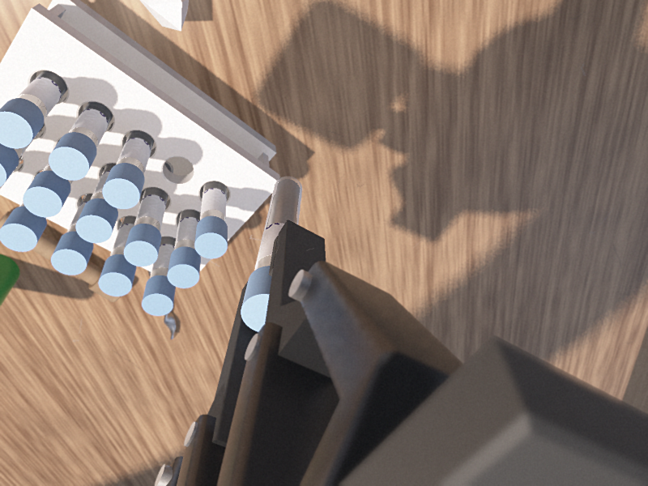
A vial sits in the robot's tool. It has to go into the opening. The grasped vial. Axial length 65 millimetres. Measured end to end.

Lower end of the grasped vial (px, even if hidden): (288, 187)
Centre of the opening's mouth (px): (178, 171)
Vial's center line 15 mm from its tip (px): (284, 209)
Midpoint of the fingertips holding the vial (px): (282, 265)
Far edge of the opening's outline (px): (178, 184)
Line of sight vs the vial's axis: 26°
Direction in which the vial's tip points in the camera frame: [0.02, -0.53, 0.85]
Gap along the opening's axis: 37.5 mm
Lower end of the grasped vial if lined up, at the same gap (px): (167, 223)
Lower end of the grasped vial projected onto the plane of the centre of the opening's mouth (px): (280, 140)

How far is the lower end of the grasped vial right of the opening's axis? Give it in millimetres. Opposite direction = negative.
39.2

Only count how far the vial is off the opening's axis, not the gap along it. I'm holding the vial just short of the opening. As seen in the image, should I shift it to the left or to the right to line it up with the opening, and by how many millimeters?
To the left, 39.2 mm

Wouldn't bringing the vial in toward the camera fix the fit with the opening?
No

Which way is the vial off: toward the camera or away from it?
Toward the camera, 15.8 mm.

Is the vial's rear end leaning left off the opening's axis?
Yes

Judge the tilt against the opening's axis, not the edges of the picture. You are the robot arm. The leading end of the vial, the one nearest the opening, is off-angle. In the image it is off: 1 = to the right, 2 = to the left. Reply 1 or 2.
1

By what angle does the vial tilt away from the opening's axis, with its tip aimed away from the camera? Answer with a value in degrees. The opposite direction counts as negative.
3

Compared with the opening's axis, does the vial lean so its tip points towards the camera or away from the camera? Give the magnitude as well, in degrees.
Away, 3°
